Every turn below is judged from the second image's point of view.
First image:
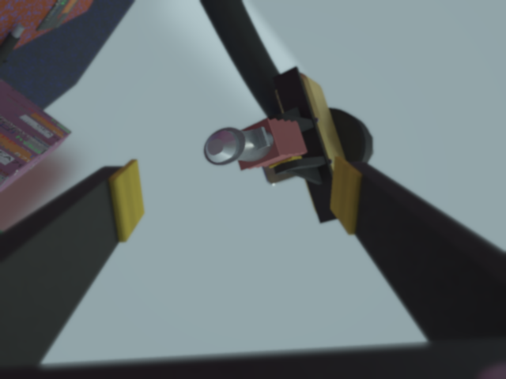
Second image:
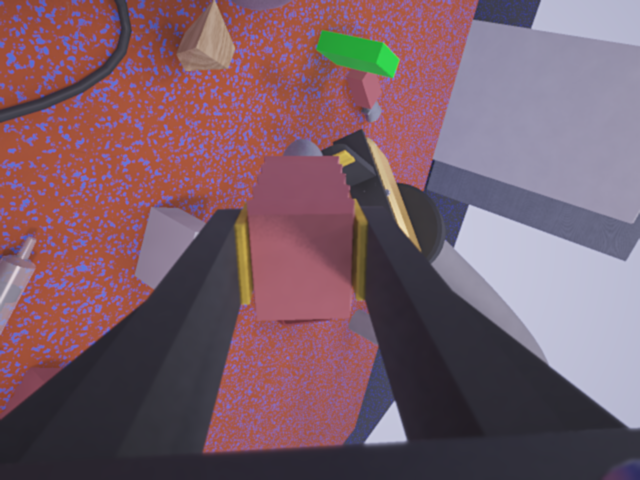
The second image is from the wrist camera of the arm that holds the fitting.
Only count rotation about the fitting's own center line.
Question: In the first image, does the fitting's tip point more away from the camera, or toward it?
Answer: Toward
